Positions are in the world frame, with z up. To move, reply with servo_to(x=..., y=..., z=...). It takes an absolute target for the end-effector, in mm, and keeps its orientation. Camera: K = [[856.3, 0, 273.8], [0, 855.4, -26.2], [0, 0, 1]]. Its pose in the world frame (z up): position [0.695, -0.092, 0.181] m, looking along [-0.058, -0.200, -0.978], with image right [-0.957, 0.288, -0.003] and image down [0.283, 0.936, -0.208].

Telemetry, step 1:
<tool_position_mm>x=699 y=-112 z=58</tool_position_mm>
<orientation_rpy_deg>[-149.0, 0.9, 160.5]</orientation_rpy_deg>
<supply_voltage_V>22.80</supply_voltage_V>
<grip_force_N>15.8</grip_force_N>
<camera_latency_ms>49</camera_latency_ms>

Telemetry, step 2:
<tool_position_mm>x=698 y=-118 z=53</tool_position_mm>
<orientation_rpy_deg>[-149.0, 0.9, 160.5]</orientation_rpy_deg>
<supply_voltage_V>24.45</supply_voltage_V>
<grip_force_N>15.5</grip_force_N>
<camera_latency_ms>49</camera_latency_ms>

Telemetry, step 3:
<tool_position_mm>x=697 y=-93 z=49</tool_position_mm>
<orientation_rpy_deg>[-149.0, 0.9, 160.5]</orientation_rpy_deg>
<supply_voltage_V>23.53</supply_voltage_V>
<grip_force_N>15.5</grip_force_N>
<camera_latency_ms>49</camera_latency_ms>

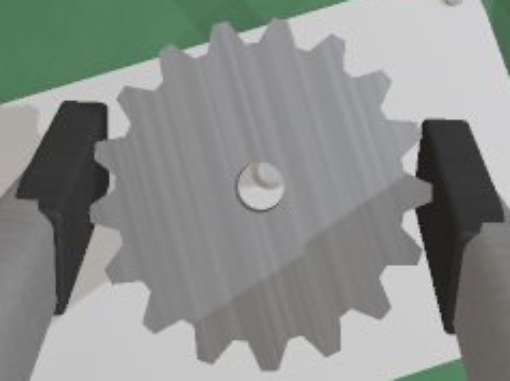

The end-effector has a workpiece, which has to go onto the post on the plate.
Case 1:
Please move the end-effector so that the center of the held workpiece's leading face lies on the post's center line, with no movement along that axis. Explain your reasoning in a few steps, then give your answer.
Now at x=697 y=-93 z=49
Move by x=-2 y=-1 z=0
x: 697 - 2 = 695
y: -93 - 1 = -94
z: 49 + 0 = 49
=> servo_to(x=695, y=-94, z=49)

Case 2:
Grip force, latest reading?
15.5 N
